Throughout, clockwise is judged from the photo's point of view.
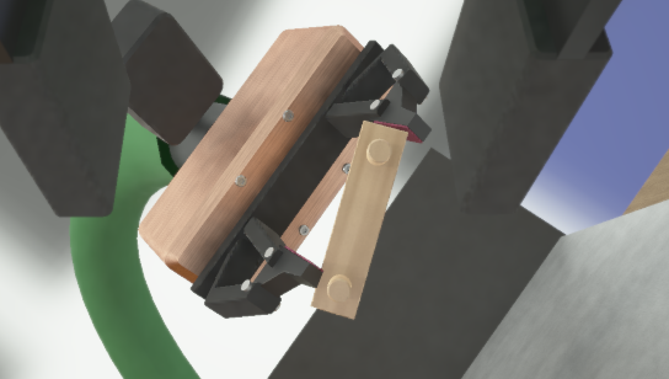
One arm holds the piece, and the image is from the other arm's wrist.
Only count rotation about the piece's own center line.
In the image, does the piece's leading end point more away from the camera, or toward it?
Toward

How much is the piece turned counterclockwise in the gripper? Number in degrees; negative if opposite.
19

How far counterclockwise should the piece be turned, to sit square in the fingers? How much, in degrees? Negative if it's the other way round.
-19
